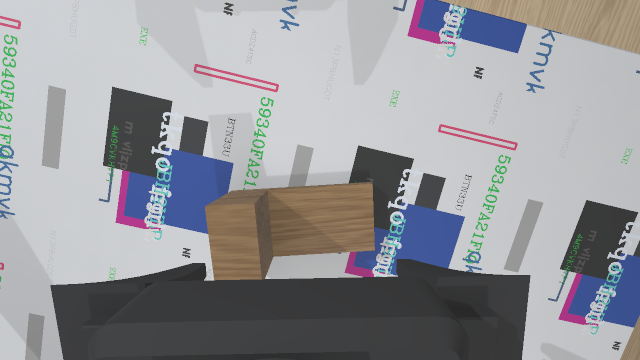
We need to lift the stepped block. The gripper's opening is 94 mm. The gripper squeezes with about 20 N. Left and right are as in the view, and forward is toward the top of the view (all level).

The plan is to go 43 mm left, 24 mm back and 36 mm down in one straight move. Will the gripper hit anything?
No.
